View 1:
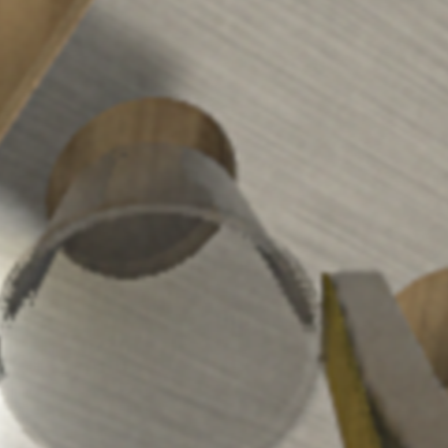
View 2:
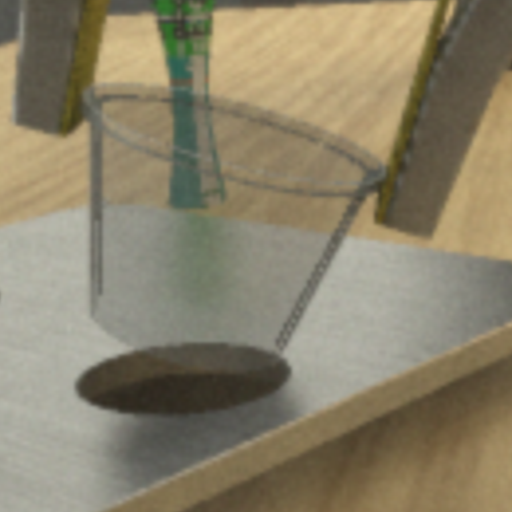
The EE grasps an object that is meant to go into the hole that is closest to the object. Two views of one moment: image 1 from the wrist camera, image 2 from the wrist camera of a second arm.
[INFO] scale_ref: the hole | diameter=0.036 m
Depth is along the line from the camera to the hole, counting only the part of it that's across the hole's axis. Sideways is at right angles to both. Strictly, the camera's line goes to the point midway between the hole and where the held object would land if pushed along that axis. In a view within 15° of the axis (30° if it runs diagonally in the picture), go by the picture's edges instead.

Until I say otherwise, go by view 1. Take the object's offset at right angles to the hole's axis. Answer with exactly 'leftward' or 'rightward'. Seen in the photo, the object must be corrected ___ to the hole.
rightward

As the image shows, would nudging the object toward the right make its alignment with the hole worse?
No

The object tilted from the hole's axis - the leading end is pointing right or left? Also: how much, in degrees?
Right, 16°

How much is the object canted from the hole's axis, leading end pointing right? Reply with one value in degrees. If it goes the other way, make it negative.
16

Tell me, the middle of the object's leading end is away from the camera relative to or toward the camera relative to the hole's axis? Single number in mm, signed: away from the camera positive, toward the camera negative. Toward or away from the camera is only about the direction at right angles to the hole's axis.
2

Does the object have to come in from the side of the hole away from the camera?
Yes
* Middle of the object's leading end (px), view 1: [153, 226]
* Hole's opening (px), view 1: [143, 190]
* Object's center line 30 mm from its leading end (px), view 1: [157, 338]
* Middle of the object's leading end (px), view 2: [186, 329]
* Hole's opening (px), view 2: [182, 376]
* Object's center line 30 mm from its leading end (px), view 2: [230, 151]
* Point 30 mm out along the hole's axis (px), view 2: [168, 195]
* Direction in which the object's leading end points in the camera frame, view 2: [-0.24, 0.86, 0.45]
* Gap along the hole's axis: 7 mm
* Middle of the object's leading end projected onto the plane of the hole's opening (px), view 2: [189, 370]
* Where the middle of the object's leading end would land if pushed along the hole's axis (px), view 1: [140, 205]
